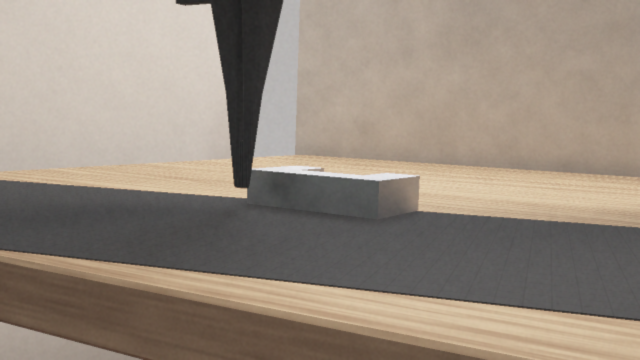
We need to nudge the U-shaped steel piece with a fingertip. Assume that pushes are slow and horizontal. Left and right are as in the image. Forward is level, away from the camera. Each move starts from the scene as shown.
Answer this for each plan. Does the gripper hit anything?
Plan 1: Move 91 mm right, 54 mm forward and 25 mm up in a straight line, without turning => Yes.
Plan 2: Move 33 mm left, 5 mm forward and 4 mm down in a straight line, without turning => No.
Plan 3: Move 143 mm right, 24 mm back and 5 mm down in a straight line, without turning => Yes.
